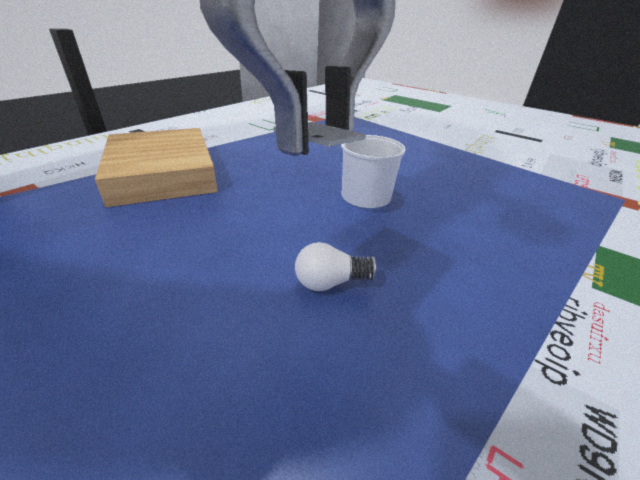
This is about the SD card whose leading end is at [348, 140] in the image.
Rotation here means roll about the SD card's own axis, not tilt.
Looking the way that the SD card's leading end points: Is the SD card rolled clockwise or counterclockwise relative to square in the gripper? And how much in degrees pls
Counterclockwise, 4 deg
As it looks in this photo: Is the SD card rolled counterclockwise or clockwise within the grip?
Clockwise
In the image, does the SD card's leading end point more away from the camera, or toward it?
Toward
